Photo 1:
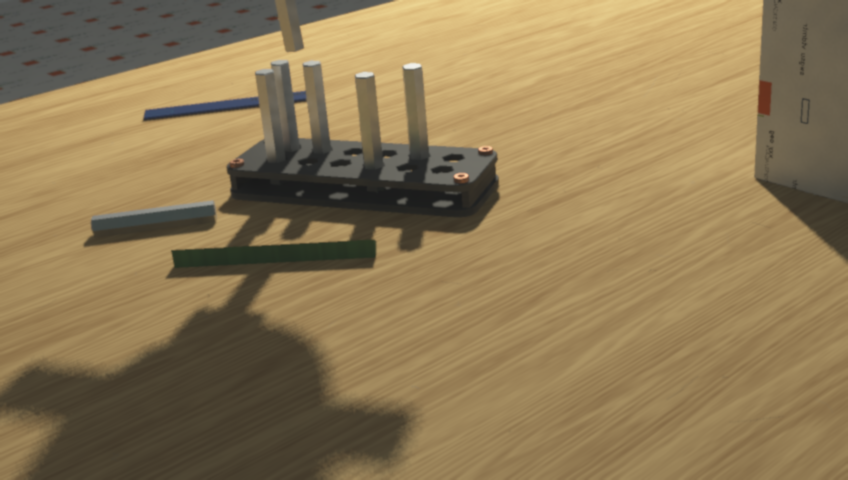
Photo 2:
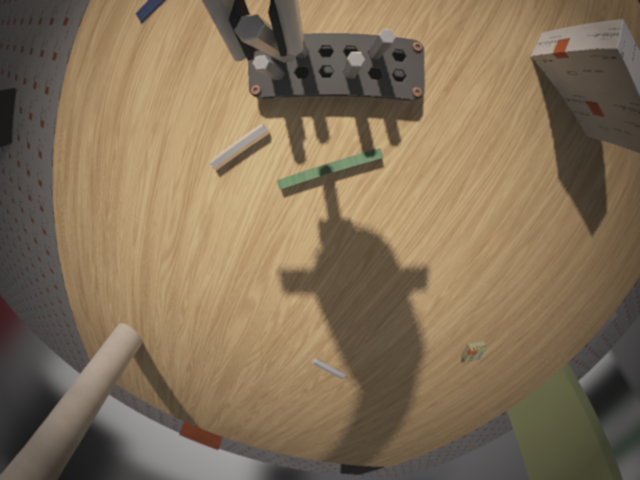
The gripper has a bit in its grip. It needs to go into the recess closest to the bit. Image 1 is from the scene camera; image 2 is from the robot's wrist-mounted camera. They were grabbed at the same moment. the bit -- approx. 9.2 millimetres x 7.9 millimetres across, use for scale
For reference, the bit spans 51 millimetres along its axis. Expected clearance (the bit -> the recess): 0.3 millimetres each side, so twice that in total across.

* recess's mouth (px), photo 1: x=308, y=161
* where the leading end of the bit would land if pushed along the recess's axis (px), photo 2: x=301, y=71

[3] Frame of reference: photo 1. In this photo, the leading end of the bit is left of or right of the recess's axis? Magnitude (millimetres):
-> 0.4 mm right
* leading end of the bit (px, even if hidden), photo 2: x=288, y=54
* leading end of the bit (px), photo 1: x=294, y=49
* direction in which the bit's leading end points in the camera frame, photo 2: [0.10, -0.52, 0.85]
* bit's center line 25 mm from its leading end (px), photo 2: x=273, y=43
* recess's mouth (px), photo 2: x=301, y=72
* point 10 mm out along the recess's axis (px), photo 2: x=299, y=69

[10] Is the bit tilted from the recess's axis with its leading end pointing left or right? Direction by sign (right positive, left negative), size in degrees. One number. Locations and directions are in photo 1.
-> 4

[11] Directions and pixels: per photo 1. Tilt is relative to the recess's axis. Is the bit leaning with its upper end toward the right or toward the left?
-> Its upper end is leaning toward the left.
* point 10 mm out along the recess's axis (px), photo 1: x=305, y=139
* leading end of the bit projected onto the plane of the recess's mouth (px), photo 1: x=308, y=160
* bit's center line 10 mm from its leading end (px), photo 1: x=290, y=26

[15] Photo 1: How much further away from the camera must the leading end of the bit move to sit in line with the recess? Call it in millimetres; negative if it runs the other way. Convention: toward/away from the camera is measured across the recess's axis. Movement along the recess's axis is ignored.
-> -0.7

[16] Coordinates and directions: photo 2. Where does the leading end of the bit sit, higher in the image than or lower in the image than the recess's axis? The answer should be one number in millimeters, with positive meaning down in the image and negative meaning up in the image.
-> -0.8

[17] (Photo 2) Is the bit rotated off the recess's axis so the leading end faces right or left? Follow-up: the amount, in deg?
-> 3 deg right

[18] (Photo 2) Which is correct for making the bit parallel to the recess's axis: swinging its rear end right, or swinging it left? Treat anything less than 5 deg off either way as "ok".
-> ok

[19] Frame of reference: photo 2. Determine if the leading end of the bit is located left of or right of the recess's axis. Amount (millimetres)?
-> 0.0 mm

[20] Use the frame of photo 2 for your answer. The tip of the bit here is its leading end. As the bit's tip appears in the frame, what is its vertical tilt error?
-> Tip tilted up
